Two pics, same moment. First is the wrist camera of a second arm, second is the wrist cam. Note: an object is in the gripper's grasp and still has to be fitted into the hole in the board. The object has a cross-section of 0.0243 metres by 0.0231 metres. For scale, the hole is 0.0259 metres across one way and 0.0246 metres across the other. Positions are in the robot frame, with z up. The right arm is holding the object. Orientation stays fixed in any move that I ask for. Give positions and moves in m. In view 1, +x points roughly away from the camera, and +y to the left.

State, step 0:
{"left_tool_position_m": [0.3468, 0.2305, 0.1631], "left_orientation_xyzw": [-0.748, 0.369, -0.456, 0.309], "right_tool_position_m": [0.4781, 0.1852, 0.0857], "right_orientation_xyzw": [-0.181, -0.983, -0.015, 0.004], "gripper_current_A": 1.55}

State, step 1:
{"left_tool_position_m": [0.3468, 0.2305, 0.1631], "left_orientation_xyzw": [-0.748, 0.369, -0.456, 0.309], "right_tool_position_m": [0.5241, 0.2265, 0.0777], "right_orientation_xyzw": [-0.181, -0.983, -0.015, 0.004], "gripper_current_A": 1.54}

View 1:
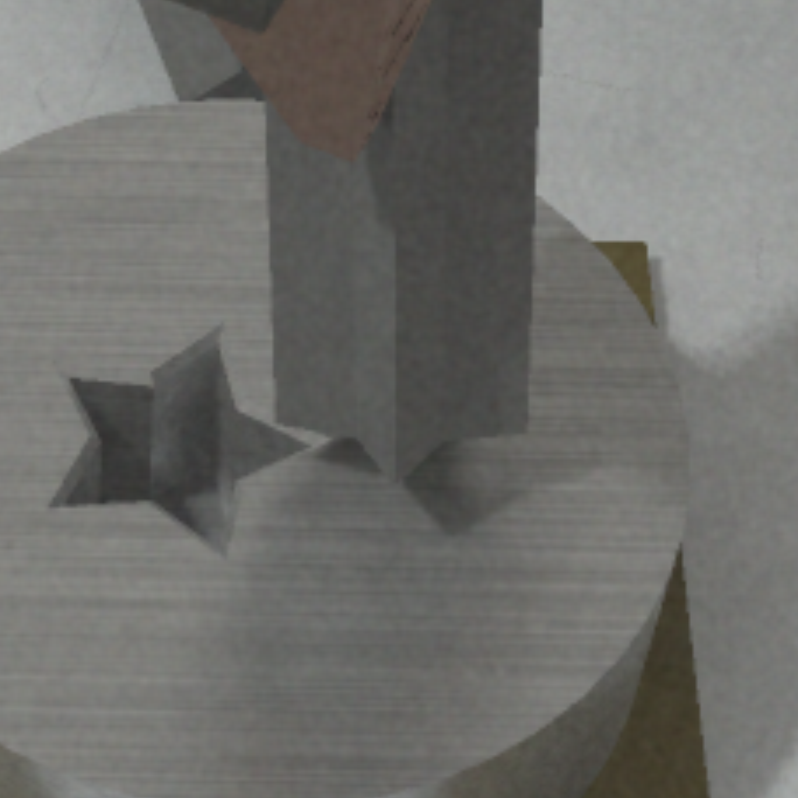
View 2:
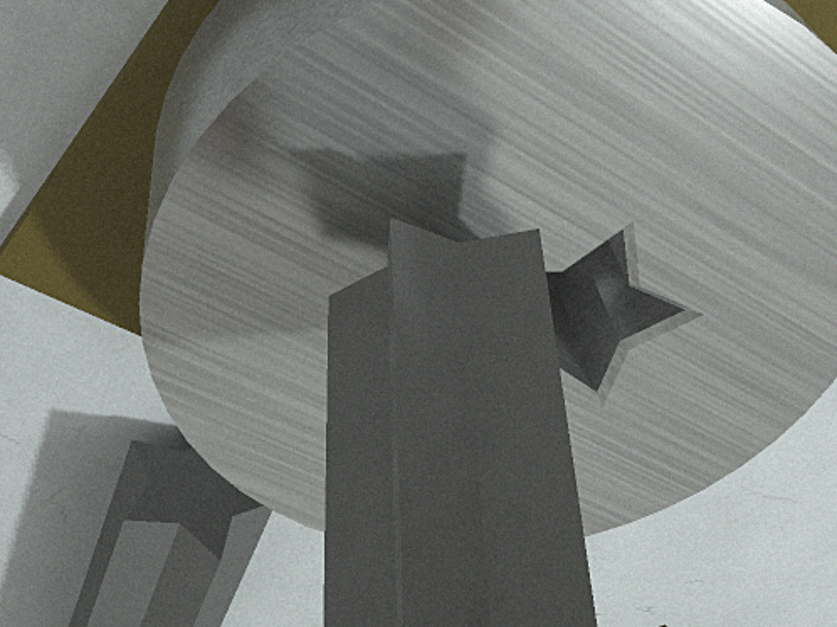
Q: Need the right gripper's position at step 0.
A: [0.4781, 0.1852, 0.0857]
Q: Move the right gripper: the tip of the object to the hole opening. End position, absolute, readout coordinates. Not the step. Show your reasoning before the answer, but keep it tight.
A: Now at [0.5241, 0.2265, 0.0777]
Move by [-0.0008, 0.0220, -0.0068]
x: 0.5241 - 0.0008 = 0.5233
y: 0.2265 + 0.0220 = 0.2485
z: 0.0777 - 0.0068 = 0.0709
Answer: [0.5233, 0.2485, 0.0709]
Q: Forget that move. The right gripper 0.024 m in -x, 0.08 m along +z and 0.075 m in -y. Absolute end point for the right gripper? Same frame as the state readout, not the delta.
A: [0.5001, 0.1515, 0.1577]
